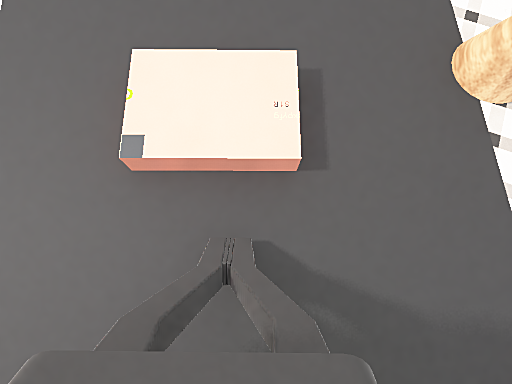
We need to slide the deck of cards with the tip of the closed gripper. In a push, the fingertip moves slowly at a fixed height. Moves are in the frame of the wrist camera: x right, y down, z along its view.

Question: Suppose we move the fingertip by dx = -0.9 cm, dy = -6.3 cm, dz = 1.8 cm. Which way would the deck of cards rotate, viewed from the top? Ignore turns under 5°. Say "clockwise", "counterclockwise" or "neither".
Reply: neither
